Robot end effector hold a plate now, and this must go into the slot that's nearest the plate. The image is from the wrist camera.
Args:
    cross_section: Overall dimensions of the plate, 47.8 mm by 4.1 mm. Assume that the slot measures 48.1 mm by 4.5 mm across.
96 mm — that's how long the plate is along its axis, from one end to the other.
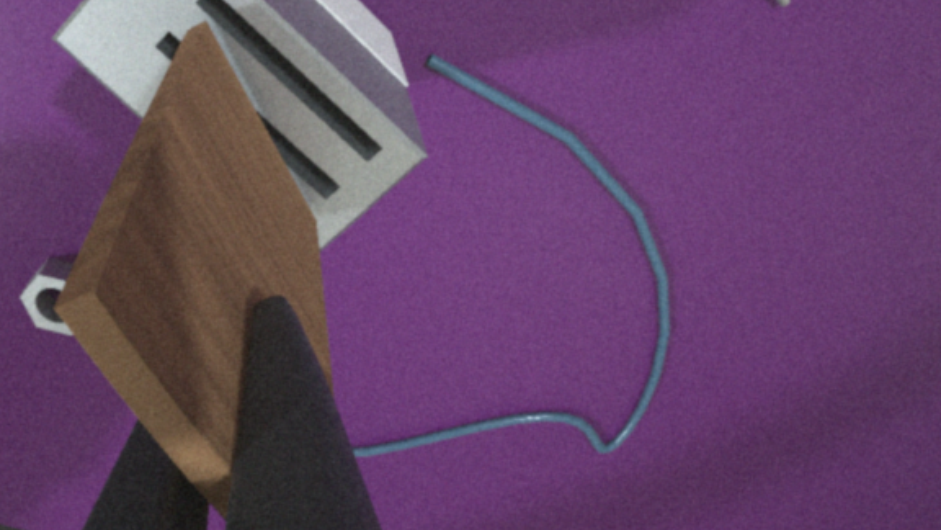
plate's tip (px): (254,128)
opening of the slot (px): (249,118)
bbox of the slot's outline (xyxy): [154, 30, 341, 200]
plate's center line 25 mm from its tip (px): (249,179)
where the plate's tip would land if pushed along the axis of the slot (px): (255,123)
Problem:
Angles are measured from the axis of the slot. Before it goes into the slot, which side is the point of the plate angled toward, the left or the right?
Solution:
It's angled toward the left.
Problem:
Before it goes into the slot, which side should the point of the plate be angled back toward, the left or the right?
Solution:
It should be angled back toward the right.
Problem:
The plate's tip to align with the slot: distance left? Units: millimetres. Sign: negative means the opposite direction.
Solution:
1
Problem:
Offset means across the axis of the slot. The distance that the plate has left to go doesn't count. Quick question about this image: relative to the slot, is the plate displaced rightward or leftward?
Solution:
It's displaced rightward.
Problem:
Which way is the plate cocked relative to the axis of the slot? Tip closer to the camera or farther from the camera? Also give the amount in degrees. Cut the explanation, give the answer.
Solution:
2° farther
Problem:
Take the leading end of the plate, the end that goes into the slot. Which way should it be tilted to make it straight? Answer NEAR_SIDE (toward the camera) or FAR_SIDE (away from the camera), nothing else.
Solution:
NEAR_SIDE
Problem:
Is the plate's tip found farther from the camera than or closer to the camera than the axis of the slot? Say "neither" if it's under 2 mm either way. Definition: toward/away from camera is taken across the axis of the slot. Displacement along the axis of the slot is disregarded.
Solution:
neither
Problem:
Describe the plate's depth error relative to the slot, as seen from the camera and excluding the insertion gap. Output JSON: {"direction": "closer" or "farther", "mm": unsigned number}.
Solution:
{"direction": "farther", "mm": 1}
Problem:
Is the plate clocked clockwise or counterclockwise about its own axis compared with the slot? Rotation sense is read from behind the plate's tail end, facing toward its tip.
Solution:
clockwise
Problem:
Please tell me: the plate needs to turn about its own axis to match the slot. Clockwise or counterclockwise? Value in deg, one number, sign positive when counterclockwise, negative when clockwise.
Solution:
19
